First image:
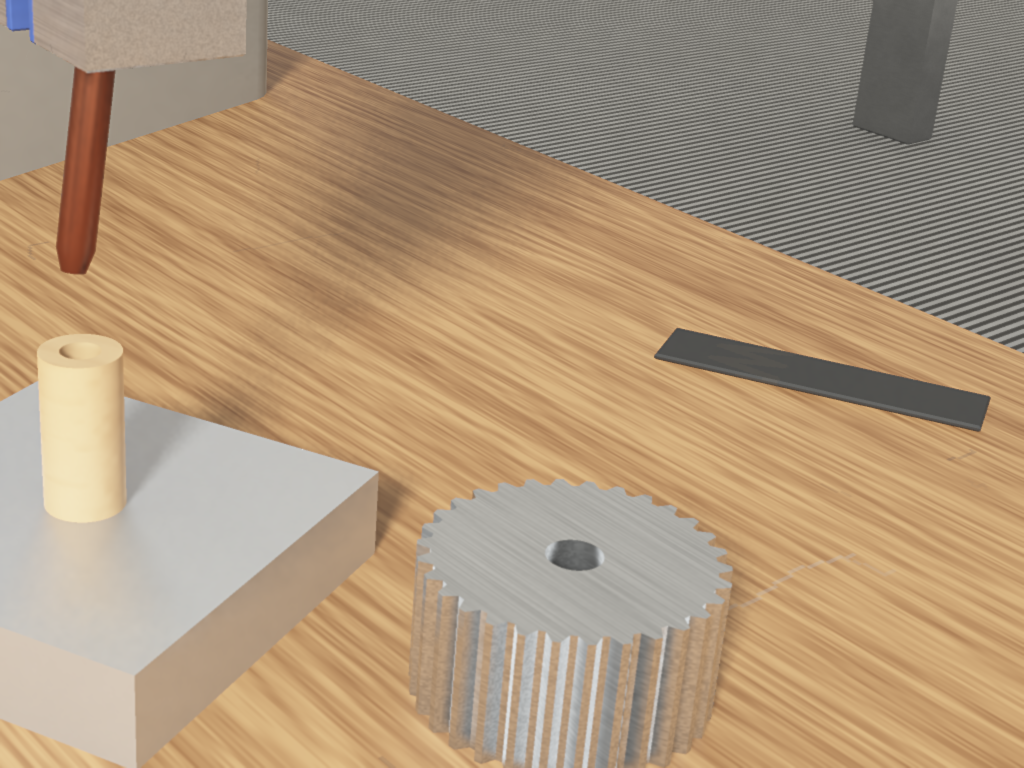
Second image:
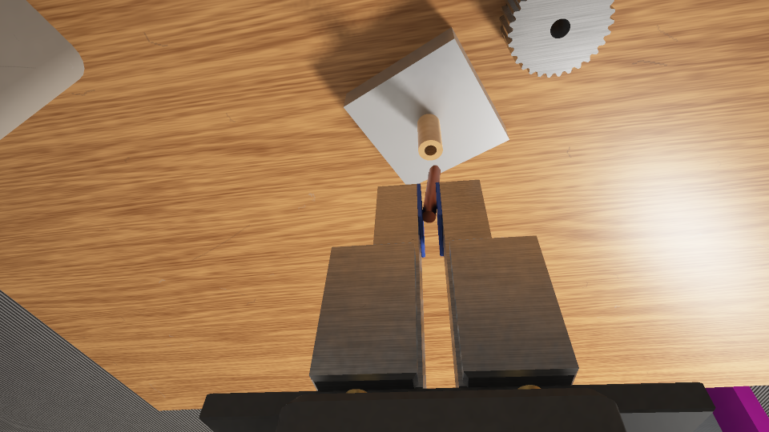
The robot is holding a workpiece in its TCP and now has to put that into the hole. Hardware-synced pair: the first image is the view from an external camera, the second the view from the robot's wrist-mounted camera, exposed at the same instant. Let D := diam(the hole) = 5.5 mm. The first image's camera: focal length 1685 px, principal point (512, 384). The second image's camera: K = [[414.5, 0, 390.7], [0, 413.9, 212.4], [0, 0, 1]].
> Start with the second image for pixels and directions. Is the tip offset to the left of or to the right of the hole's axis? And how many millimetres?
1.4 mm right

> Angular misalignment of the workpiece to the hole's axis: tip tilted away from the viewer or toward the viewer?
away

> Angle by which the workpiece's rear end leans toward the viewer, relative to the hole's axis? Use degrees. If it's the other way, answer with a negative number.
11

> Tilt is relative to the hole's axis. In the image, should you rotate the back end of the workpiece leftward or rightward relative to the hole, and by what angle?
Rightward, 6°

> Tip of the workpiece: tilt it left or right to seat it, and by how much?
Left by 6°

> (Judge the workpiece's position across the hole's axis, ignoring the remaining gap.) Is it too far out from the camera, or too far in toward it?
Too far out from the camera, 1.3 mm.
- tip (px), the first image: (73, 271)
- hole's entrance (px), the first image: (80, 350)
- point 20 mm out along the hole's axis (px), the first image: (75, 207)
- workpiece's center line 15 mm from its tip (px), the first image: (85, 155)
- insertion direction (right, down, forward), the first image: [-0.08, 0.90, 0.42]
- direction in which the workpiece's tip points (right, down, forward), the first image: [-0.16, 0.96, 0.23]
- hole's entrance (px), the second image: (430, 150)
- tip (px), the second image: (435, 168)
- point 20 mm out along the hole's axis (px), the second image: (432, 178)
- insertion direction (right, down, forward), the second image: [0.03, -0.68, 0.73]
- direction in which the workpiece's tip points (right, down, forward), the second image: [0.15, -0.53, 0.84]
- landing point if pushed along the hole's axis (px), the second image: (433, 152)
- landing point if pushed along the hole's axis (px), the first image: (76, 356)

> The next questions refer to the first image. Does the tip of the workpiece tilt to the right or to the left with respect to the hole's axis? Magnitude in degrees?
8° left

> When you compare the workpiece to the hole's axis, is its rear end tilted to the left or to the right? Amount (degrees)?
8° right
